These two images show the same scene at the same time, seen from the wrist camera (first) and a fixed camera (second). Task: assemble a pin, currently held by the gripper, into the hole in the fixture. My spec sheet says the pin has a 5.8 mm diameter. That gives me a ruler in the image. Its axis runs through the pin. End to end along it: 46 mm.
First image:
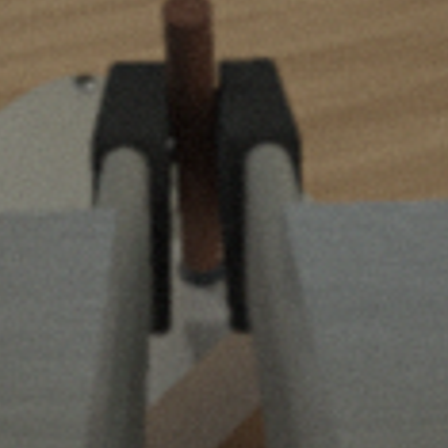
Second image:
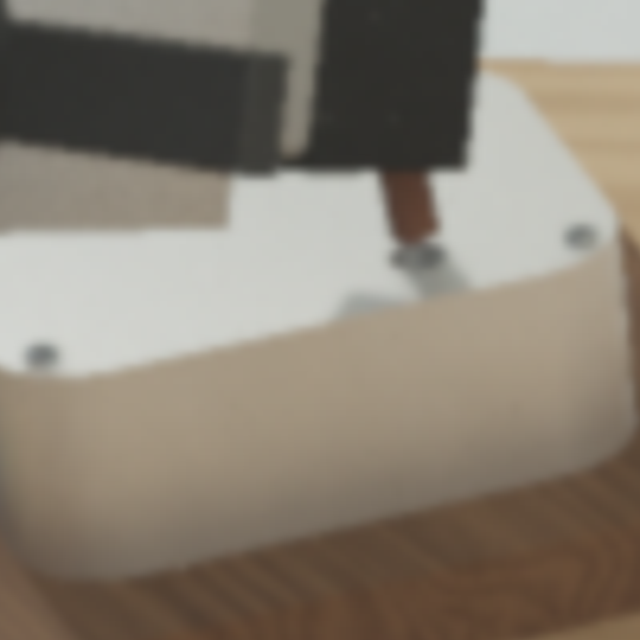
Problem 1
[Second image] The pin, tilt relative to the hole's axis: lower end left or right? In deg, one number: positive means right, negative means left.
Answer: 5

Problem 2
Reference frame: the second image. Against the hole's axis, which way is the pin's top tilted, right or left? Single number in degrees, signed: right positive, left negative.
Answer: -5

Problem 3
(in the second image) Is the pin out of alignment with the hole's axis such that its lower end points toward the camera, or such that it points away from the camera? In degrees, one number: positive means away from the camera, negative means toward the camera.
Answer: 2

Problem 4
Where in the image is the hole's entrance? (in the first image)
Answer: [200, 269]

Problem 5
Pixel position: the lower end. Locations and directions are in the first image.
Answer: [200, 254]

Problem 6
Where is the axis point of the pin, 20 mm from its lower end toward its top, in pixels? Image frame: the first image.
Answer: [195, 159]

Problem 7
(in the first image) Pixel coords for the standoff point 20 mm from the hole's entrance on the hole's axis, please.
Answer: [202, 167]

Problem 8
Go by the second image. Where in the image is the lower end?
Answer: [415, 231]

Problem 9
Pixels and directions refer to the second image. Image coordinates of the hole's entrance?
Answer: [417, 256]

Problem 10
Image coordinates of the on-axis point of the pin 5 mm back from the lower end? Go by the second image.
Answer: [407, 191]

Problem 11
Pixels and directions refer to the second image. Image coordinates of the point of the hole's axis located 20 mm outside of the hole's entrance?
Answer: [399, 89]

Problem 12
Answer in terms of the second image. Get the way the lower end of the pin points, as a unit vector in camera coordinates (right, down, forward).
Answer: [0.12, 0.87, 0.47]

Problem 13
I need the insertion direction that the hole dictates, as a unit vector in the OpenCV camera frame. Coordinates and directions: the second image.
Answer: [0.05, 0.90, 0.43]

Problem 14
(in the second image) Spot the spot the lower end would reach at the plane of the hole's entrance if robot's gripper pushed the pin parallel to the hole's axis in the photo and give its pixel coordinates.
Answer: [418, 255]

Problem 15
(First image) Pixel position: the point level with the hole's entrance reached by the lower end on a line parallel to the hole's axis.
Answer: [200, 268]

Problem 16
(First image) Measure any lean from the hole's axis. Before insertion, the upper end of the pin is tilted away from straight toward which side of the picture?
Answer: Left

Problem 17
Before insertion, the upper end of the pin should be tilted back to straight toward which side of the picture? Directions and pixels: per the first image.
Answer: Right
